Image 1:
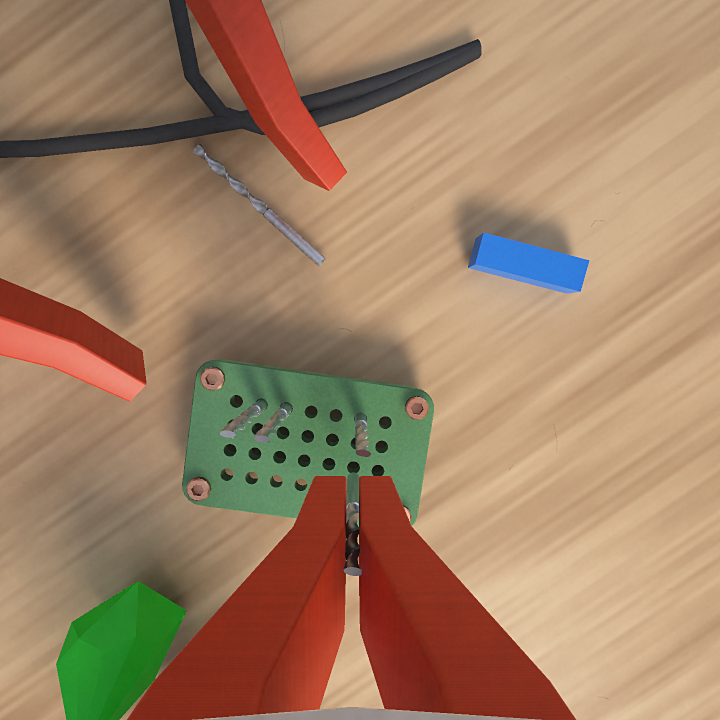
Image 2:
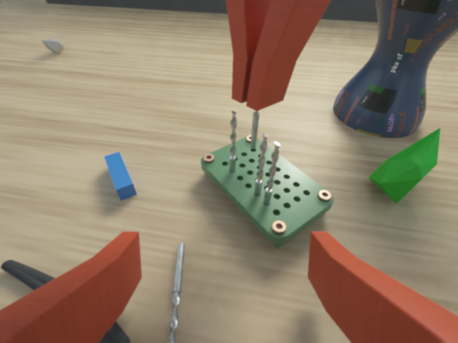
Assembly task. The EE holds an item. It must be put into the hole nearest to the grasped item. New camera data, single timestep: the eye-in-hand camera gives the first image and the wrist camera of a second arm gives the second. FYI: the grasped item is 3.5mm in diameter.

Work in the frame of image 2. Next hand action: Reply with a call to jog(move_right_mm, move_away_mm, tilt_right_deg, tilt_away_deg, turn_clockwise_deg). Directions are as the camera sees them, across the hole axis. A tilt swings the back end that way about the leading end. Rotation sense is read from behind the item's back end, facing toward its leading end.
jog(0.0, 0.1, 0, 0, 0)
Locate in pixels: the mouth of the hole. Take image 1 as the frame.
[353, 467]
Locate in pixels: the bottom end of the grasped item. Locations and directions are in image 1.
[353, 478]
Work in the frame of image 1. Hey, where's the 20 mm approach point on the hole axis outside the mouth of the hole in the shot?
[353, 490]
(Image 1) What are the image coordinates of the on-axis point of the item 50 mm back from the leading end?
[353, 566]
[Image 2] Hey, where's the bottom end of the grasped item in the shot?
[253, 147]
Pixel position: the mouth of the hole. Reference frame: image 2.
[251, 160]
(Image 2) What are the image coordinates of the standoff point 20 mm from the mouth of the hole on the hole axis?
[254, 133]
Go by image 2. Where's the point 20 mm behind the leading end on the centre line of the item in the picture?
[255, 118]
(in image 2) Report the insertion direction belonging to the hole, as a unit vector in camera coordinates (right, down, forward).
[-0.01, 0.71, 0.70]
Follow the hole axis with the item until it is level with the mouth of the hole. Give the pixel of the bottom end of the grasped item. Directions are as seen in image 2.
[251, 160]
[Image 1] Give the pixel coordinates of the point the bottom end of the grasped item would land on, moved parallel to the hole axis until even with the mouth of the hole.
[353, 467]
